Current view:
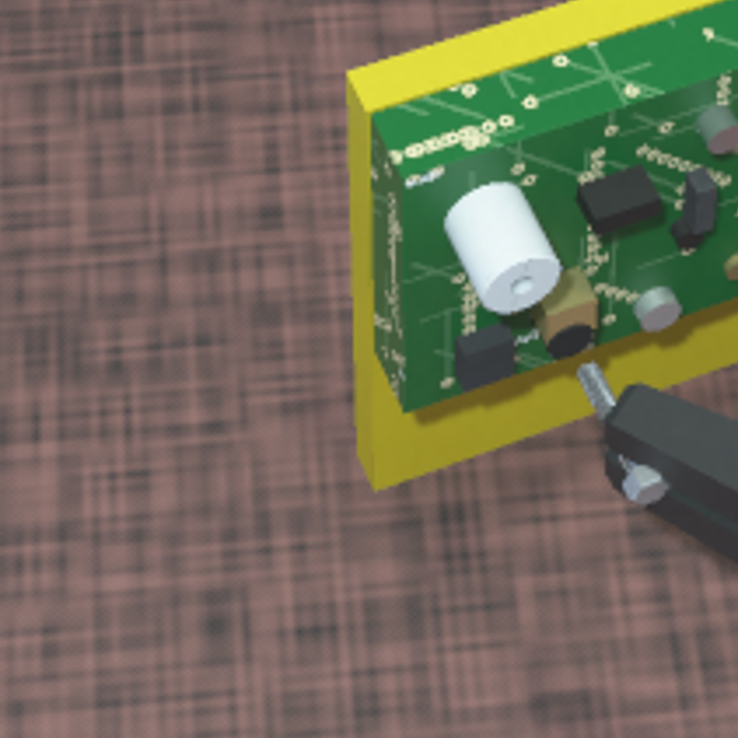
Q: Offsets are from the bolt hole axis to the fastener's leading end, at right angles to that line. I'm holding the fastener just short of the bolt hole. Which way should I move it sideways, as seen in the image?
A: Left.
